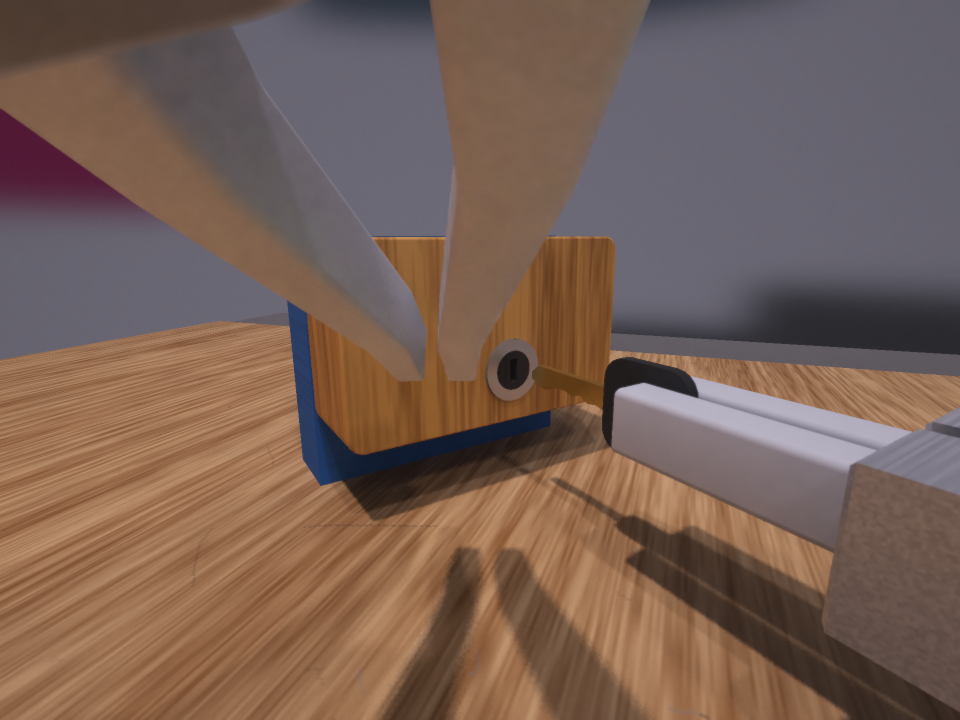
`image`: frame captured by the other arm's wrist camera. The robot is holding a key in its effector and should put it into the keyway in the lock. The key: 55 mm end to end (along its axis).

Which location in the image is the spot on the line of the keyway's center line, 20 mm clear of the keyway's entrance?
(554, 384)
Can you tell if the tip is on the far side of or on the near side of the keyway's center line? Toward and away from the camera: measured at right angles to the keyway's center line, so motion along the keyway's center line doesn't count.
Far side
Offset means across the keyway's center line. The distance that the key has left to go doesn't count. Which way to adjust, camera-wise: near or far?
Near.
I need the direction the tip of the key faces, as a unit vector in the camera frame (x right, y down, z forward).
[-0.54, -0.20, 0.82]
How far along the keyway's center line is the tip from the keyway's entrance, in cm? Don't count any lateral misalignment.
0.8 cm
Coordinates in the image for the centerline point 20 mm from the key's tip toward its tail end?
(579, 389)
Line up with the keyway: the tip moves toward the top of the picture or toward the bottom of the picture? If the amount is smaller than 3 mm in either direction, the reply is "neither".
neither
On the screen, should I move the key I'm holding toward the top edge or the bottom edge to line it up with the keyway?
bottom
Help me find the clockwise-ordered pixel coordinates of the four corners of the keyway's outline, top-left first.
(510, 359), (517, 358), (516, 380), (510, 382)
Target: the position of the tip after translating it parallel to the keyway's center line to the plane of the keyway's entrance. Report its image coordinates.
(519, 368)
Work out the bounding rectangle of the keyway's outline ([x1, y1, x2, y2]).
[510, 358, 517, 382]
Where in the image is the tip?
(534, 374)
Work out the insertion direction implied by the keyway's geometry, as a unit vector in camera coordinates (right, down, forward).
[-0.54, -0.20, 0.82]
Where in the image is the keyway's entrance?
(513, 370)
